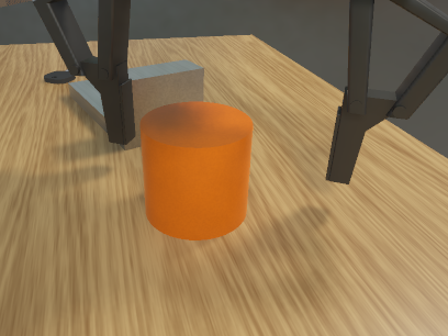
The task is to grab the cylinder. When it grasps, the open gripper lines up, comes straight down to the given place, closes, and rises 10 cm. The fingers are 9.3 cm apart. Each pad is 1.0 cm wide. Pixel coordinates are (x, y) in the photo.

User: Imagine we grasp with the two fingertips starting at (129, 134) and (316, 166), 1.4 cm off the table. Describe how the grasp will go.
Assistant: The fingers miss it, and close on air.
